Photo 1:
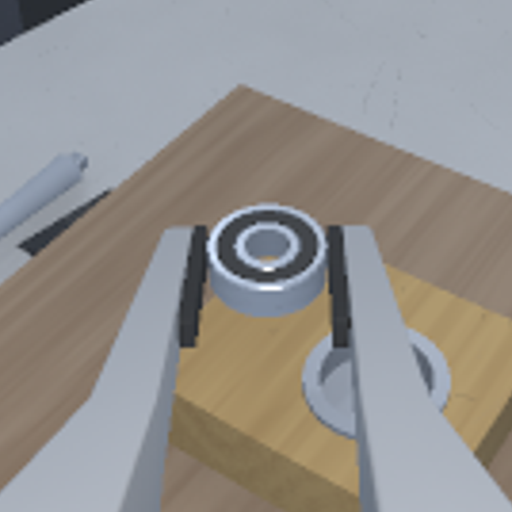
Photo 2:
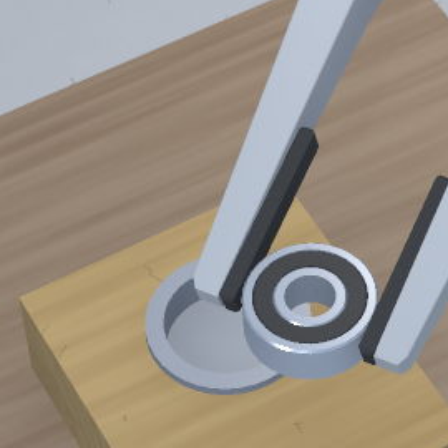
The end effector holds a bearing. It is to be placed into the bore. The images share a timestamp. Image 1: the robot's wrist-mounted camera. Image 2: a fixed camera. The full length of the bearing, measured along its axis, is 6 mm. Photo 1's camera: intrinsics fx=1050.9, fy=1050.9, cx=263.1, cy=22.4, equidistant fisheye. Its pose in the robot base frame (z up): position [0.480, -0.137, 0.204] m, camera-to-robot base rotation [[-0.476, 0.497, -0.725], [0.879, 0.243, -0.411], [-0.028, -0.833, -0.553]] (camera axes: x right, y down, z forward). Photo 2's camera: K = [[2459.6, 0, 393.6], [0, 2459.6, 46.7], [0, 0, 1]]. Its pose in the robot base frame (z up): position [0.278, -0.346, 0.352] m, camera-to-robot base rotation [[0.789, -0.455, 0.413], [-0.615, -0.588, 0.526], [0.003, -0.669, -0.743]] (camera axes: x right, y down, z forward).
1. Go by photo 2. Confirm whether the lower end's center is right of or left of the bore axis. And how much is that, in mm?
Right, 11.2 mm

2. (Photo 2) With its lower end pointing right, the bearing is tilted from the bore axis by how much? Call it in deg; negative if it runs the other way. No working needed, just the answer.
0.0

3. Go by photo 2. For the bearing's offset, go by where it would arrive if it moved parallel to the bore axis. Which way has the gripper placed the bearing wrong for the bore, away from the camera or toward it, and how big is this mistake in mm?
Toward the camera, 14.2 mm.

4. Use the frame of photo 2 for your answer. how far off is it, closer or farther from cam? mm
closer, 14.2 mm
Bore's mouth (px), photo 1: x=376, y=377
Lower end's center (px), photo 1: x=268, y=272
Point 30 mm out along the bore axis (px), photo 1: x=386, y=246
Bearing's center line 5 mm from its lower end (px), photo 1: x=267, y=249
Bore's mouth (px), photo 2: x=228, y=319
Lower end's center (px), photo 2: x=311, y=323
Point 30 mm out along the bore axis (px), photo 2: x=217, y=185
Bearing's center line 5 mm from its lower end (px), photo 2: x=310, y=300
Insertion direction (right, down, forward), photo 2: [0.00, 0.67, 0.74]
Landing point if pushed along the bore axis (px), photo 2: x=313, y=398
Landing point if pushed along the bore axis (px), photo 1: x=270, y=345
